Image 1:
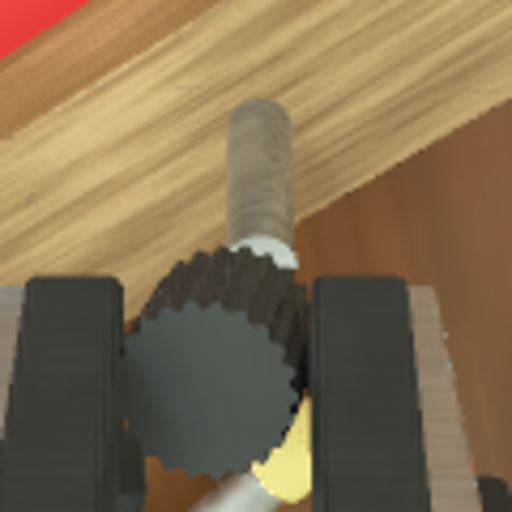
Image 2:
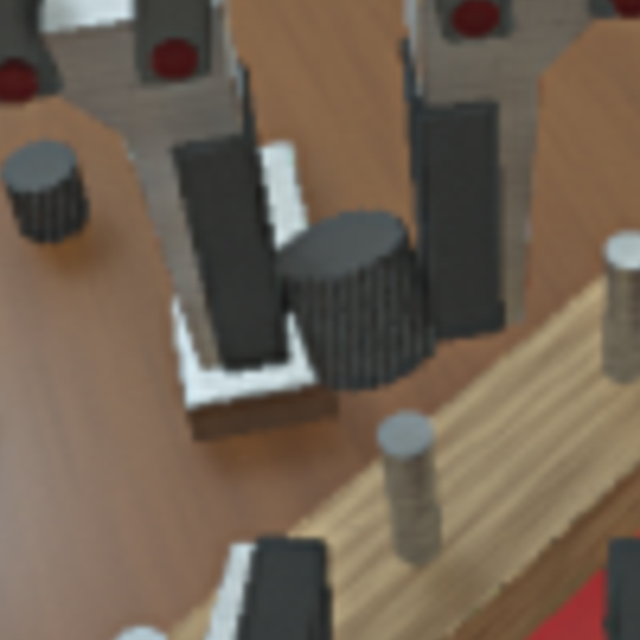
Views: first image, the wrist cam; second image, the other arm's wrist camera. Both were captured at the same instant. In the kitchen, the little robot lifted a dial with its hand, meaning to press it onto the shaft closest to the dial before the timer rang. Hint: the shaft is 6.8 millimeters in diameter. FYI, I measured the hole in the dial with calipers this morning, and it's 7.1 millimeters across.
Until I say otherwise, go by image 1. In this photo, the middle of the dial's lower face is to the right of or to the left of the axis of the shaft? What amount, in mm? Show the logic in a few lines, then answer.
Leading end at [234, 327], shaft at [260, 265]
Gap along the axis ≈ 12.7 mm
Pushed straight on, it lands at [235, 242]
Its miss has a component of 25.3 px to the left
Scale that way ≈ 10.48 px/mm
Offset = 25.3 / 10.48 = 2.4 mm
Final answer: Left, 2.4 mm
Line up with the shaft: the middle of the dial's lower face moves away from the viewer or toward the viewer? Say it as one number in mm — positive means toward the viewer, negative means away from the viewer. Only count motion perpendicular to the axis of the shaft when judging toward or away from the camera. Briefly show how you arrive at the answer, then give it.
Image 1: leading end at [234, 327], shaft at [260, 265]
Image 2: leading end at [375, 354], shaft at [405, 434]
Let g be the gap along the axis, d the offset away from image 1's camera, and s the offset to the right in image 1
s ≈ -2.4 mm
In image 1 it looks 5.6 mm out along the axis: 0.61 g + 0.79 d + 0.01 s = 5.6
In image 2 it looks 9.7 mm out along the axis: 0.61 g - 0.79 d + 0.04 s = 9.7
Solving: g = 12.6 mm, d = -2.6 mm
Final answer: -2.6
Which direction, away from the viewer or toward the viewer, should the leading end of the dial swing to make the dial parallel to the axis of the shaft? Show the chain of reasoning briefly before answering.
Leading end at [234, 327]
10 mm back along its center line: [214, 368]
If it were straight, that would be at [233, 402]
The difference has a component of 28.6 px toward the viewer
At about 8.98 px/mm, that's 28.6 / 8.98 = 3.2 mm
Its rear end leans asin(3.2 / 10) = 19° that way, so its leading end points away from the viewer
Final answer: Toward
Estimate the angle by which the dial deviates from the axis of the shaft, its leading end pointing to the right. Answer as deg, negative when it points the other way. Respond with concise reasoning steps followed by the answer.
Leading end at [234, 327]
10 mm back along its center line: [214, 368]
If it were straight, that would be at [233, 402]
The difference has a component of 18.4 px to the left
At about 11.75 px/mm, that's 18.4 / 11.75 = 1.6 mm
Its rear end leans asin(1.6 / 10) = 9° that way, so its leading end points to the right
Final answer: 9
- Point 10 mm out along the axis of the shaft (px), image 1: [260, 331]
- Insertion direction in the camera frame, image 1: [-0.01, -0.53, 0.84]
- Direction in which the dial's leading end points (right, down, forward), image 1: [0.15, -0.23, 0.96]
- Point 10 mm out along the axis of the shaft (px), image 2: [400, 382]
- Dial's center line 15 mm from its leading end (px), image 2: [339, 244]
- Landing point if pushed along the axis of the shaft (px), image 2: [383, 420]
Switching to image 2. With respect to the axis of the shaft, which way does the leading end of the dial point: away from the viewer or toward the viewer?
Toward
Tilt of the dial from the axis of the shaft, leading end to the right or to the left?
Right
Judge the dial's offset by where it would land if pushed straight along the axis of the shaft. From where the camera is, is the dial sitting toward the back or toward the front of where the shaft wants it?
back
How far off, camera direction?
2.5 mm too far from the camera.
